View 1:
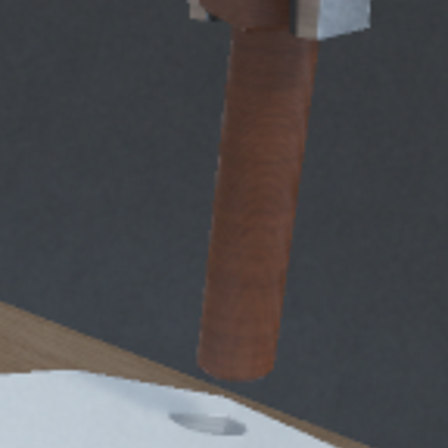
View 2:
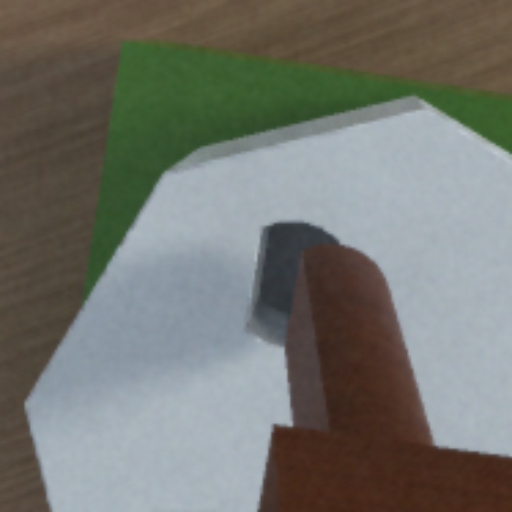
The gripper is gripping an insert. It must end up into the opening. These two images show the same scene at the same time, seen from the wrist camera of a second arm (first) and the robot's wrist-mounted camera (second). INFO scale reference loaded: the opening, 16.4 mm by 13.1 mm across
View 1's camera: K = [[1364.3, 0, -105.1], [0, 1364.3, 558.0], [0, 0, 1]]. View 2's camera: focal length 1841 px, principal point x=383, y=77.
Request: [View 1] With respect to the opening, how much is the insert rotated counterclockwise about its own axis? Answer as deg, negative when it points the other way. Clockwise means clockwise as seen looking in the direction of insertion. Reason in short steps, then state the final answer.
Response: Across its tip, its midline runs from x=203, y=370 to x=265, y=364
Matched to the opening, that would run from x=204, y=370 to x=264, y=364
So it's rolled about 1° clockwise
Answer: -1
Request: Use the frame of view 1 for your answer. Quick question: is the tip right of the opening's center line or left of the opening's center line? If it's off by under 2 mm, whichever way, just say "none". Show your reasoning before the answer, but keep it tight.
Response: Tip at x=234, y=367, opening at x=207, y=421
Gap along the axis ≈ 13.5 mm
Pushed straight in, it lands at x=219, y=430
Its miss has a component of 13.3 px right
Scale that way ≈ 4.89 px/mm
Offset = 13.3 / 4.89 = 2.7 mm
Answer: right
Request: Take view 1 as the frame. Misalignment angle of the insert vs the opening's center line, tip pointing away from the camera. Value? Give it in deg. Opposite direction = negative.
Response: 10
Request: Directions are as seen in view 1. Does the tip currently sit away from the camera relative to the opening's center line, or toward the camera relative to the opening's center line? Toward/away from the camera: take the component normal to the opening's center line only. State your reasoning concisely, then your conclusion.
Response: Tip at x=234, y=367, opening at x=207, y=421
Gap along the axis ≈ 13.5 mm
Pushed straight in, it lands at x=219, y=430
Its miss has a component of 5.9 px toward the camera
Scale that way ≈ 1.4 px/mm
Offset = 5.9 / 1.4 = 4.2 mm
Answer: toward
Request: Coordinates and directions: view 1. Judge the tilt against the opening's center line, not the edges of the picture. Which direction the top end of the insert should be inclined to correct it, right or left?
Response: It should be inclined to the right.
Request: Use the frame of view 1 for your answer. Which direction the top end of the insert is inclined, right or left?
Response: It is inclined to the left.
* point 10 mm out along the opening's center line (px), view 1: x=218, y=376
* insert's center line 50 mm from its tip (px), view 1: x=265, y=117
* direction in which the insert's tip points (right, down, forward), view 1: [0.02, 0.84, 0.54]
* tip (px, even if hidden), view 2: x=328, y=301
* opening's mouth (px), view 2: x=291, y=284
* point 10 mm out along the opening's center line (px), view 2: x=288, y=295
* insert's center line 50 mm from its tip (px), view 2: x=359, y=469
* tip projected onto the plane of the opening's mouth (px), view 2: x=329, y=286
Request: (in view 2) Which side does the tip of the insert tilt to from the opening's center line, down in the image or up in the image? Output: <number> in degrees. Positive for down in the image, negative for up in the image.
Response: -10
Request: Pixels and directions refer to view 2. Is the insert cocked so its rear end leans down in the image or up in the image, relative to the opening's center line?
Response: down
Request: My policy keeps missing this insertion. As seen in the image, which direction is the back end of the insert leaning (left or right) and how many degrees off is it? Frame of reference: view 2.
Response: Right, 4 degrees
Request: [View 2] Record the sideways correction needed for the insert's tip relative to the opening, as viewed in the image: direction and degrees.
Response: Right, 4°
